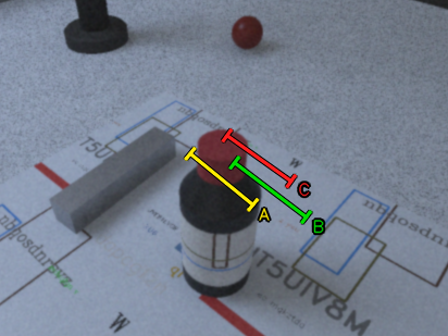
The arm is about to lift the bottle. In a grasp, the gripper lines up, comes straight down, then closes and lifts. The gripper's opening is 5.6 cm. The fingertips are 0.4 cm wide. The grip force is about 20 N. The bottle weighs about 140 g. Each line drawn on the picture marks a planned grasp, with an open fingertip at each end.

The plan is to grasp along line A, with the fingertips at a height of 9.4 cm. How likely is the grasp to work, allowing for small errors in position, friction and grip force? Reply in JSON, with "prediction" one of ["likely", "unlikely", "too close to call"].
{"prediction": "likely"}
